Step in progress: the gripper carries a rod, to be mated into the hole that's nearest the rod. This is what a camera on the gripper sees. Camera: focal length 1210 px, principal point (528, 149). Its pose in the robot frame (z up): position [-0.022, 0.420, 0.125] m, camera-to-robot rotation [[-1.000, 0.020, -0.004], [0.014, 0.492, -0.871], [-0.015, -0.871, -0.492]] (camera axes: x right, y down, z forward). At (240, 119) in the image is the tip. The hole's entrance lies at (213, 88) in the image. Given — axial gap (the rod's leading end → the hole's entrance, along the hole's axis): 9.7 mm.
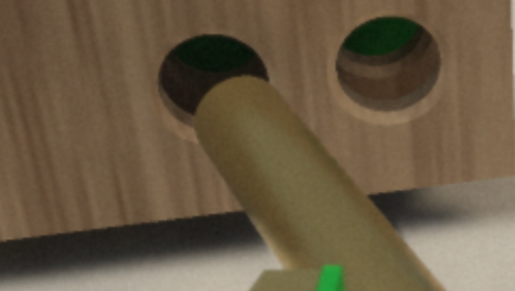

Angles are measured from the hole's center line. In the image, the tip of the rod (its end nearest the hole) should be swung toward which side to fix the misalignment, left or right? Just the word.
right
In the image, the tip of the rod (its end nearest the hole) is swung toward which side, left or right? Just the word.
left
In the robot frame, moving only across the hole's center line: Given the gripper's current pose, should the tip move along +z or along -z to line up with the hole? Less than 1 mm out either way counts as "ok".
ok
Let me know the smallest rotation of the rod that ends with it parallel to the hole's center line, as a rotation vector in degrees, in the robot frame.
[1, 0, -17]
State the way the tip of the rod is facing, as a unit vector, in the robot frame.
[0.48, -0.88, 0.01]
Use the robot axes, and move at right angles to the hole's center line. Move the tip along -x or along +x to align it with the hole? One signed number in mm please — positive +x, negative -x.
3.4
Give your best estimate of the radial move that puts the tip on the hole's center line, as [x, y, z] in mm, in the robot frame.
[3.4, 0.7, 0.3]
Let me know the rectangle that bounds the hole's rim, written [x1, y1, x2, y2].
[156, 37, 269, 136]
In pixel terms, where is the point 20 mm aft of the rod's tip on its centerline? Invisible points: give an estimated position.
(292, 187)
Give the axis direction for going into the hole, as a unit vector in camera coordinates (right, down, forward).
[-0.22, -0.48, 0.85]
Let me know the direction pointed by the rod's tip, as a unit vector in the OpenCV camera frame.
[-0.49, -0.43, 0.76]
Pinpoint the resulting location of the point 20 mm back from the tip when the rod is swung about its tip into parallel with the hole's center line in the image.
(242, 195)
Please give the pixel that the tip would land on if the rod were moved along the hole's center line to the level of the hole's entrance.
(239, 87)
